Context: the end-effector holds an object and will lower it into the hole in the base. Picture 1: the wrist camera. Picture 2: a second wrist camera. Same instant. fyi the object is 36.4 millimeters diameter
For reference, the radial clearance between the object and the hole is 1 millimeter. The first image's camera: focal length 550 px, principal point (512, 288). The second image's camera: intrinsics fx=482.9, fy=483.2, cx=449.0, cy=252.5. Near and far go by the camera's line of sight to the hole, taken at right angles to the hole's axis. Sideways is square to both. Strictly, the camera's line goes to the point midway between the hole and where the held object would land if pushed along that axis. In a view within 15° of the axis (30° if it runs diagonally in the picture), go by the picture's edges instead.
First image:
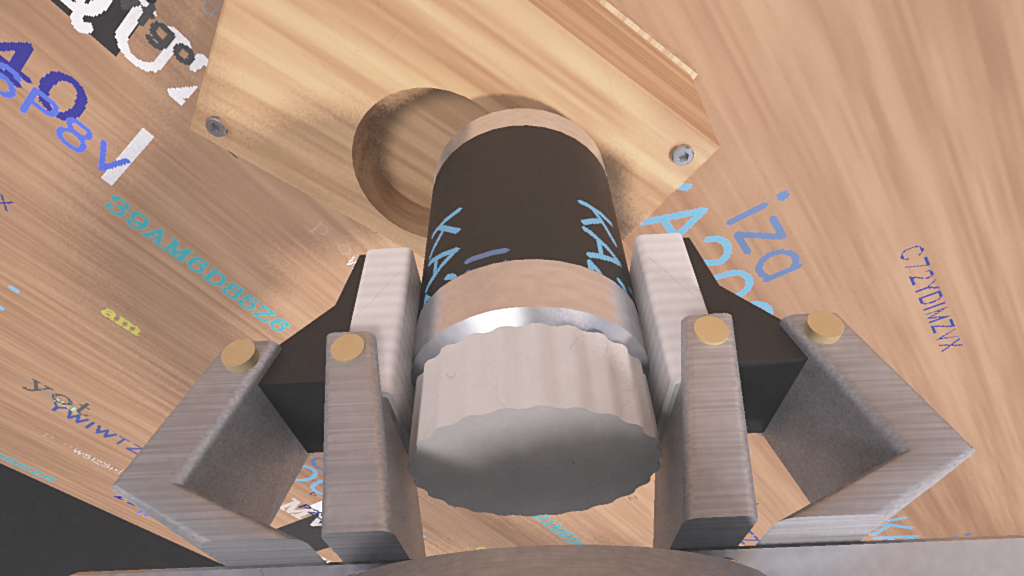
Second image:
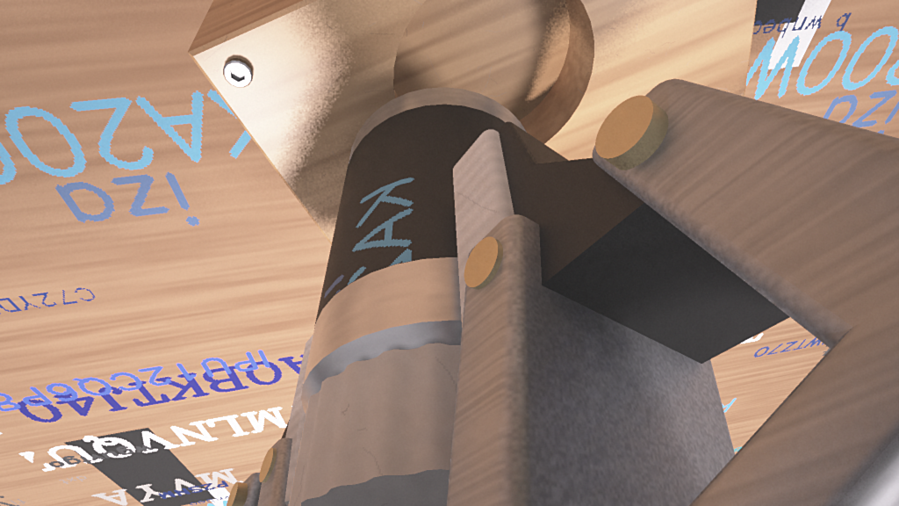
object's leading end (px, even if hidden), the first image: (519, 180)
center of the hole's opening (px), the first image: (435, 171)
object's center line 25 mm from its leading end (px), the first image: (523, 261)
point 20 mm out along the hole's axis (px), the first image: (415, 221)
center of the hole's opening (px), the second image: (495, 78)
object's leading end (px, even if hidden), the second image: (442, 168)
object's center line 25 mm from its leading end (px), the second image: (445, 257)
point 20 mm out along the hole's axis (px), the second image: (528, 133)
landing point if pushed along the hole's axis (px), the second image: (439, 158)
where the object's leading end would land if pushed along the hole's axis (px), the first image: (521, 171)

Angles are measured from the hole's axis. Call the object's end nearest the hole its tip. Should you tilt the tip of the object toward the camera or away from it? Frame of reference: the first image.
away

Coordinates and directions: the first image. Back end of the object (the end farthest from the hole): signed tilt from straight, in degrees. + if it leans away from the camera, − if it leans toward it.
4.6°

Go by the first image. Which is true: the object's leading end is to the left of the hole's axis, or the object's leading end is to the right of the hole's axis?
right

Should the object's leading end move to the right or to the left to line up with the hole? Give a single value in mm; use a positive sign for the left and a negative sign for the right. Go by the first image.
18.3

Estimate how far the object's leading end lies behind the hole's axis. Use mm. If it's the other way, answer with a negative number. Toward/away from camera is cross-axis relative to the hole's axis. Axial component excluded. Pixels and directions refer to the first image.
-6.5

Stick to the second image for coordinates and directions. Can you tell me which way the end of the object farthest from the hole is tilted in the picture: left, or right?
Left
